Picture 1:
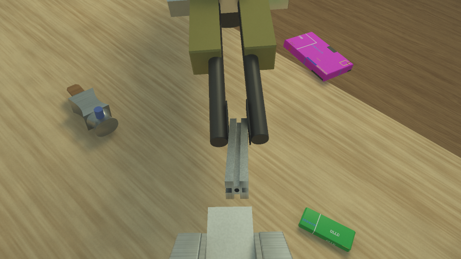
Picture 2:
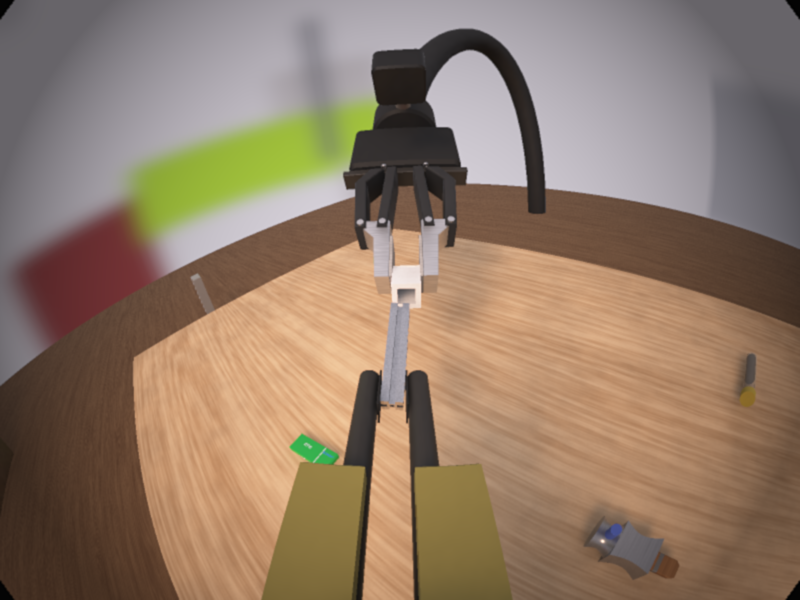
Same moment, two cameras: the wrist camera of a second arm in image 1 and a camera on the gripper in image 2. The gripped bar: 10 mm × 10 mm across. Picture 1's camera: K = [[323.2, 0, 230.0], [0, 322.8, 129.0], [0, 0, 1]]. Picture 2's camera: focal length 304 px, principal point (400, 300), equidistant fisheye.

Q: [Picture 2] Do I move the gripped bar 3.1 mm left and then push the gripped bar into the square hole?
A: No. That move goes the wrong way. Swing the gripped bar's tail end 15.8° closer to the camera, pivoting on its tip. Turn it 2.6° counterclockwise, as seen from its tail end. Move the gripped bar 3.1 mm right. Then slide it straight in.
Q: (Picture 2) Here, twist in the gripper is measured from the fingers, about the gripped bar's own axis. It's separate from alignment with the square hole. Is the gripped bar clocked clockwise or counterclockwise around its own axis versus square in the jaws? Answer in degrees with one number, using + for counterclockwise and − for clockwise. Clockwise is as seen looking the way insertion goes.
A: 0.9
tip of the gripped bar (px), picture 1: (236, 190)
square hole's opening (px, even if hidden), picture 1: (230, 217)
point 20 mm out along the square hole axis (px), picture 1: (229, 176)
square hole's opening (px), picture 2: (406, 296)
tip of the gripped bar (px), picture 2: (400, 308)
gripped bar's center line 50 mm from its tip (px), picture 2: (393, 394)
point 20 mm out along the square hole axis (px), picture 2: (406, 316)
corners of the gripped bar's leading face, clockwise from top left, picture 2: (390, 302), (409, 303), (409, 315), (391, 314)
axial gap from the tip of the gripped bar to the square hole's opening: 12.8 mm
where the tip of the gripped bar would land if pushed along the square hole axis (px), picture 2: (401, 296)
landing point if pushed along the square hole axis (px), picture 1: (237, 217)
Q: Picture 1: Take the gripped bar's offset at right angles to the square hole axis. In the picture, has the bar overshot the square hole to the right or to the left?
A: It has overshot to the right.
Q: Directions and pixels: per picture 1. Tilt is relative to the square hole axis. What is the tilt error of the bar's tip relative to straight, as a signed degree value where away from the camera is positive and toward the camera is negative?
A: -15.6°
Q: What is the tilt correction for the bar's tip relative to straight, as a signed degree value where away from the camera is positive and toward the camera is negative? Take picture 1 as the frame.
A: +15.6°
